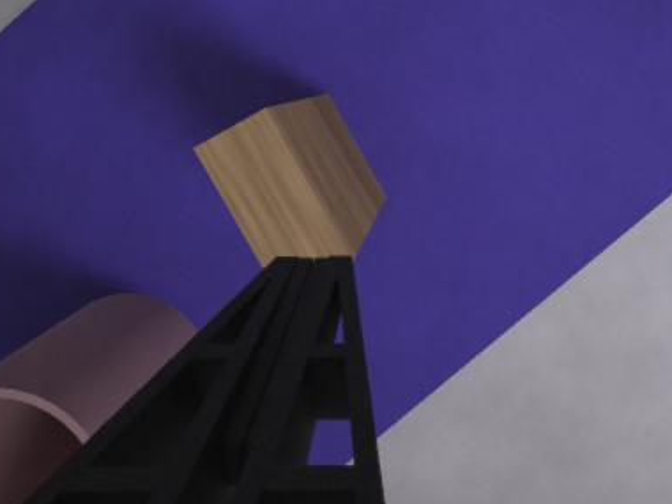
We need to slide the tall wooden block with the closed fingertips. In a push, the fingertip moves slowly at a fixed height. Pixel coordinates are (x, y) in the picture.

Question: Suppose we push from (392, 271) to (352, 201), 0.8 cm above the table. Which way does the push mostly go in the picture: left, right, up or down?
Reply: up

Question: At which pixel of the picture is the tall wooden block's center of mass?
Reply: (309, 177)

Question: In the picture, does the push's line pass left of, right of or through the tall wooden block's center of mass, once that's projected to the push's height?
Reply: Through it

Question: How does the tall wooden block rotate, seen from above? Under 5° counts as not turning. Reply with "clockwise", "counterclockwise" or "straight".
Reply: straight
